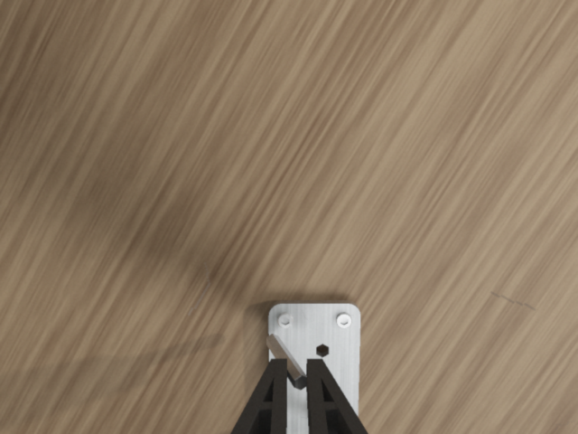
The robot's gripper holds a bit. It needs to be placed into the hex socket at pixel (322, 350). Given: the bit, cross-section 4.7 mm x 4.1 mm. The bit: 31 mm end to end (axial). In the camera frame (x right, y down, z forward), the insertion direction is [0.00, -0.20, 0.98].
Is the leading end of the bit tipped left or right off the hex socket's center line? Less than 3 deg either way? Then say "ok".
left
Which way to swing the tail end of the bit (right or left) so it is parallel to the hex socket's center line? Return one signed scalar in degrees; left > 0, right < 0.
17
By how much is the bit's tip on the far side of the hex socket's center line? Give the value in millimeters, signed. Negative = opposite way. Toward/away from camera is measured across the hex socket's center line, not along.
-7.1
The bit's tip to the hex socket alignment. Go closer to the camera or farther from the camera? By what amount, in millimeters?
farther, 7.1 mm
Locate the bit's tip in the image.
(272, 339)
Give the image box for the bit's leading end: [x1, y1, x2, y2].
[266, 333, 278, 346]
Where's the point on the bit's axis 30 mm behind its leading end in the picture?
(300, 382)
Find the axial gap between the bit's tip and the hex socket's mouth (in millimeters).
6.2 mm
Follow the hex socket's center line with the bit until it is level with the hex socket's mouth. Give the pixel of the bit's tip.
(272, 332)
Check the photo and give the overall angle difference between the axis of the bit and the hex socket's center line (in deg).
17 deg
